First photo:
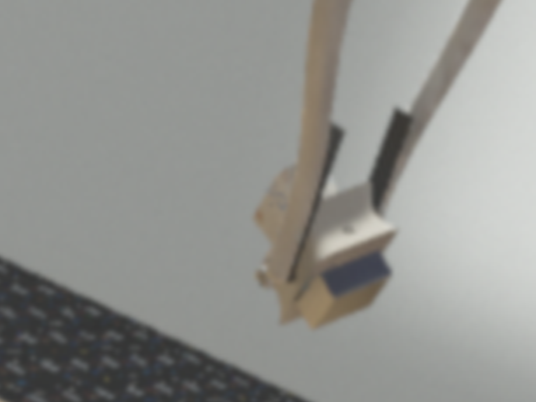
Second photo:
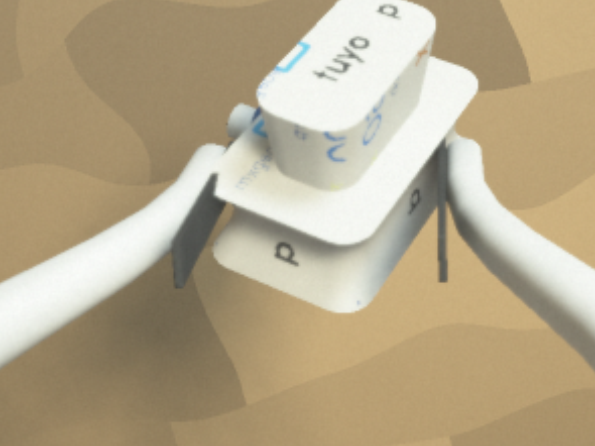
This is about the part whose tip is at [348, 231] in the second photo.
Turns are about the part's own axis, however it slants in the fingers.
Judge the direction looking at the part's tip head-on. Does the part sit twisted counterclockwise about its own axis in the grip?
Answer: Yes

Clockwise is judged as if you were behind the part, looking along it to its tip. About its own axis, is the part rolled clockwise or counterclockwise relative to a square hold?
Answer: Clockwise

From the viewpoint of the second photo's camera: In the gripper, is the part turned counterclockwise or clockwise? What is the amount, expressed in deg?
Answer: Clockwise, 26.2°

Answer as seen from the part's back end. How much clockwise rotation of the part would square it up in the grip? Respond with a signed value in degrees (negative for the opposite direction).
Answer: -26.2
